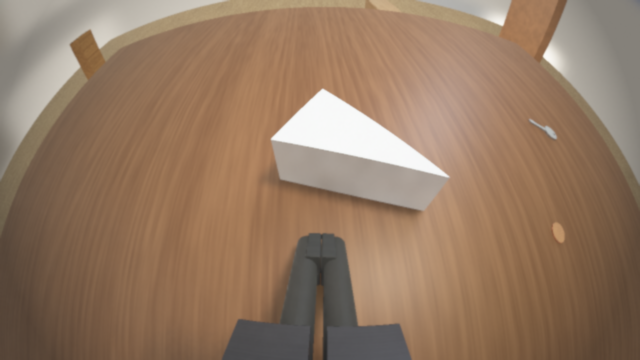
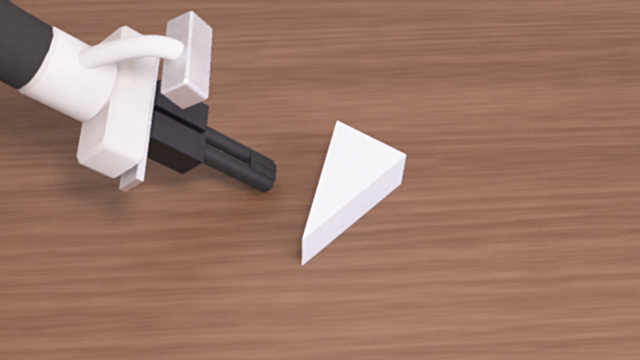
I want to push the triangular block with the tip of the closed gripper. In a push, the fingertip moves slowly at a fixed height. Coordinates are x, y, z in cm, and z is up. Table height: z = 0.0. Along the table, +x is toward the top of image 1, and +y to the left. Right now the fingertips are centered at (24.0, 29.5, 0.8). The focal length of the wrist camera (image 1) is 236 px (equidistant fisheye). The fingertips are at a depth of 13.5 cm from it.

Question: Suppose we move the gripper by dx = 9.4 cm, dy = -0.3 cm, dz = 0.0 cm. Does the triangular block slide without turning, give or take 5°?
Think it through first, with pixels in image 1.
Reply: The push goes from (321, 246) to (324, 132).
In image 1, it goes mostly up.
The center of mass is at (343, 151). Projected to the push's height, it's at (341, 163).
The push's line passes left of the center of mass.
Pushing up, left of the center of mass, turns it clockwise.
Answer: No

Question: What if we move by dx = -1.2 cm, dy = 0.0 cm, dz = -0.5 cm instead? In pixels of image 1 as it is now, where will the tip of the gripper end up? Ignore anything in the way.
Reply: (321, 268)
